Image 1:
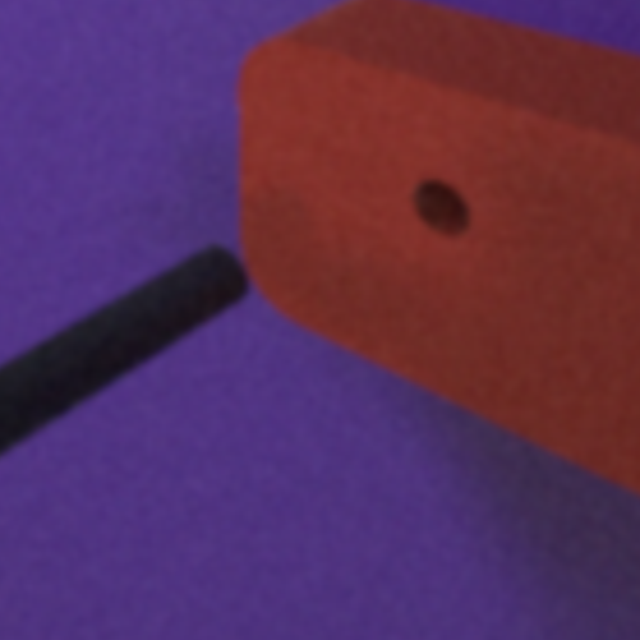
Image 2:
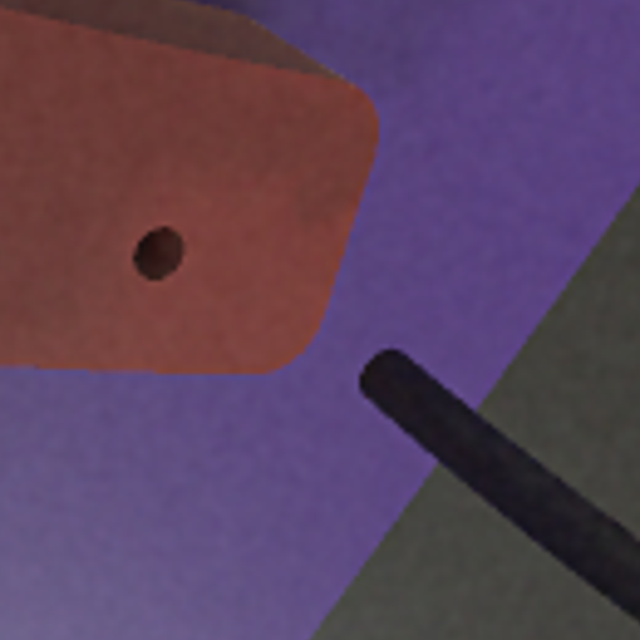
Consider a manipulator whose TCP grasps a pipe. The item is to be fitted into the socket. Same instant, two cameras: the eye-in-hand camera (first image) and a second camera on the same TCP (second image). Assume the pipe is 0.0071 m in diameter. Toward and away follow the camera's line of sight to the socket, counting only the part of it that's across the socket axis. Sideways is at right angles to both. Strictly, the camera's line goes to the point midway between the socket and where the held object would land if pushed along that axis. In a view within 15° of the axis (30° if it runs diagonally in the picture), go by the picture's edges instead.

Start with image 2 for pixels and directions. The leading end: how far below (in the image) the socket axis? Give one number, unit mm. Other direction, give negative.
-7.1
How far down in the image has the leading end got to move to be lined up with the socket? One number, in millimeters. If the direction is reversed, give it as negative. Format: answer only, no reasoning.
7.1
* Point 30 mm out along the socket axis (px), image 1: (327, 297)
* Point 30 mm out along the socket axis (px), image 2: (285, 369)
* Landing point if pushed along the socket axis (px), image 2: (236, 253)
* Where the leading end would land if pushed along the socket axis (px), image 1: (354, 182)
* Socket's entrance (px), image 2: (159, 254)
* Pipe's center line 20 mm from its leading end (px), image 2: (493, 466)
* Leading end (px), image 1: (223, 273)
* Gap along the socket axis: 33.1 mm
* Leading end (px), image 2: (383, 374)
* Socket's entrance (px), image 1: (441, 208)
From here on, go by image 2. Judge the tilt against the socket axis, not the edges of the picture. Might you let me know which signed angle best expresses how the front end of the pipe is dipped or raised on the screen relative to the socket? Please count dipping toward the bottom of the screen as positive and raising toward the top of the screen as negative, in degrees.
-2°
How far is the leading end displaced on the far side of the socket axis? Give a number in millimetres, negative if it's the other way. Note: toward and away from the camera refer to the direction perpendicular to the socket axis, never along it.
9.8
